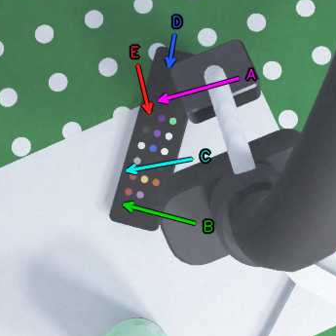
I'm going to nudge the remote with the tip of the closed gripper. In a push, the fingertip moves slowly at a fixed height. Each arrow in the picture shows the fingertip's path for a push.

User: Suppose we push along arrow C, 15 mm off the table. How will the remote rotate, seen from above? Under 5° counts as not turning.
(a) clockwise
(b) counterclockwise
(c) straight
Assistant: a
